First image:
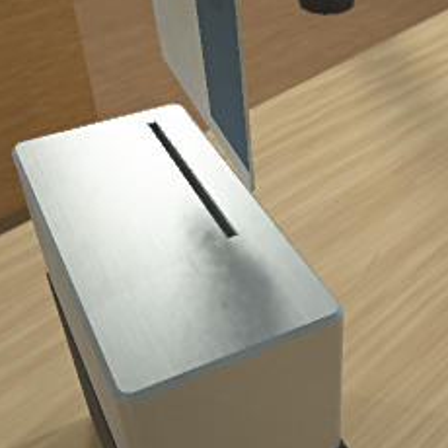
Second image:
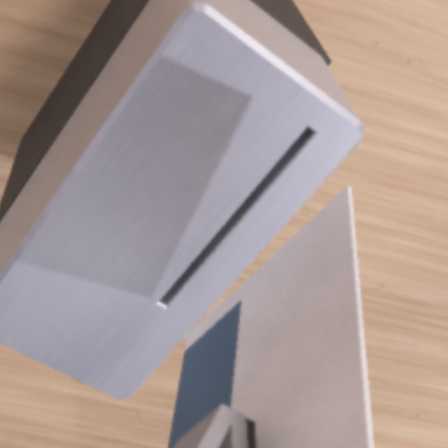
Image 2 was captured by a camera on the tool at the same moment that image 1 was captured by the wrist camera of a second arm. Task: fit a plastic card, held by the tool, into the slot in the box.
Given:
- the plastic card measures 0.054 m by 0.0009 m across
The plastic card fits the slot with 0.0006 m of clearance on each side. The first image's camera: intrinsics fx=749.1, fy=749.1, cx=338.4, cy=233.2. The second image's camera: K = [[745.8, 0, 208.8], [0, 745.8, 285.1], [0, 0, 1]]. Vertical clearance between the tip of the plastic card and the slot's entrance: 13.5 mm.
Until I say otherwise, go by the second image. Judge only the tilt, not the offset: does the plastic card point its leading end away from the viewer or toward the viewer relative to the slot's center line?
Toward
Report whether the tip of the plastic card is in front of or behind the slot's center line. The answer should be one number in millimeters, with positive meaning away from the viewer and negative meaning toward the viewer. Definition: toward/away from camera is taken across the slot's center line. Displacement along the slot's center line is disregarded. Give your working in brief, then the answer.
The second image: leading end at [261, 267], slot at [231, 223]
The first image: leading end at [205, 118], slot at [188, 173]
Let g be the gap along the axis, d the offset away from the second image's camera, and s the offset to the right in the second image
s ≈ 4.4 mm
In the second image it looks 10.5 mm out along the axis: 0.51 g + 0.86 d - 0.02 s = 10.5
In the first image it looks 12.5 mm out along the axis: 0.83 g - 0.23 d + 0.51 s = 12.5
Solving: g = 13.5 mm, d = 4.3 mm
=> +4.3
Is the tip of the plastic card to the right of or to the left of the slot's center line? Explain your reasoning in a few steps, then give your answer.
Leading end at [261, 267], slot at [231, 223]
Gap along the axis ≈ 13.5 mm
Pushed straight in, it lands at [254, 235]
Its miss has a component of 19.3 px to the right
Scale that way ≈ 4.37 px/mm
Offset = 19.3 / 4.37 = 4.4 mm
=> Right
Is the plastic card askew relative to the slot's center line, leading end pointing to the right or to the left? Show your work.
Leading end at [261, 267]
30 mm back along its center line: [254, 368]
If it were straight, that would be at [283, 357]
The difference has a component of 30.3 px to the left
At about 5.44 px/mm, that's 30.3 / 5.44 = 5.6 mm
Its rear end leans asin(5.6 / 30) = 11° that way, so its leading end points to the right
=> Right
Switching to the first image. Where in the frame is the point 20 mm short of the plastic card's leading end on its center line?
[195, 50]
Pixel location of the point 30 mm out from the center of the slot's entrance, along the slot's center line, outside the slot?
[173, 62]
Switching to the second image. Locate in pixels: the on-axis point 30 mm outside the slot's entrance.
[246, 300]
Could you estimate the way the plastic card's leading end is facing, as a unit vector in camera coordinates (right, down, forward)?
[0.10, -0.64, 0.76]
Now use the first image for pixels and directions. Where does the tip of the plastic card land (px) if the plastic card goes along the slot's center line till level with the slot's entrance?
[210, 165]
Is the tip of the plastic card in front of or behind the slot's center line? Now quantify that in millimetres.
2.4 mm behind
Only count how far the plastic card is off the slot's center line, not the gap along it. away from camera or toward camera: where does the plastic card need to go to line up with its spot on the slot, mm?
toward camera, 2.4 mm
